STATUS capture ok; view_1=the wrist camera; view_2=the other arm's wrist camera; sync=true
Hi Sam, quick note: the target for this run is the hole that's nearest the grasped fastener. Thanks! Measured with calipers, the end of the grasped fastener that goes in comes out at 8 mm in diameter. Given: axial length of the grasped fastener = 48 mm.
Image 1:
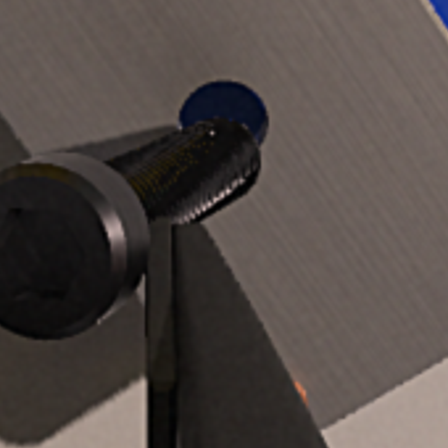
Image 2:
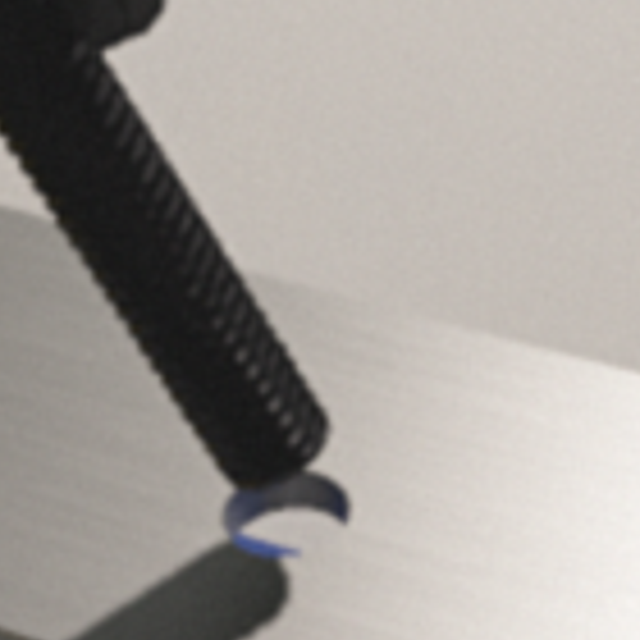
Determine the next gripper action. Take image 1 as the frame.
Tilt the grasped fastener's tail end 16° to the right and 16° further from the camera, pivoting on its tip. Shift the grasped fastener 0.6 mm to the right and 1.0 mm nearer to the camera. Then push it straight in.
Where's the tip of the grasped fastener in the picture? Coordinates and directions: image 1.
(221,158)
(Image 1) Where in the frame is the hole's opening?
(223,122)
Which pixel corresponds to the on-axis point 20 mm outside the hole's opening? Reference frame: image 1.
(232,207)
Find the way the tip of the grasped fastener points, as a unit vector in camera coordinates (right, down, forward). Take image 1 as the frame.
[0.30, -0.15, 0.94]
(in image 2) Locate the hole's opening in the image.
(286,511)
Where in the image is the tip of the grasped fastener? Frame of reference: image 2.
(278,451)
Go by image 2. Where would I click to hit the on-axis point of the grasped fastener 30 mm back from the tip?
(37,73)
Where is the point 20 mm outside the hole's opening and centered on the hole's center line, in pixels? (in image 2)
(254,266)
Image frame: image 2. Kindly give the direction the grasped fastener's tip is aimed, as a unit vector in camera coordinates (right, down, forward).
[0.43, 0.66, 0.62]
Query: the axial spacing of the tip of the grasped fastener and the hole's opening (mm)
6.3 mm
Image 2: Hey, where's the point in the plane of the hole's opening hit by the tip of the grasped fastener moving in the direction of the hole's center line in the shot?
(288,524)
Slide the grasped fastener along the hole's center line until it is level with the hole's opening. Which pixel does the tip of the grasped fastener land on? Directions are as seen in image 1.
(218,133)
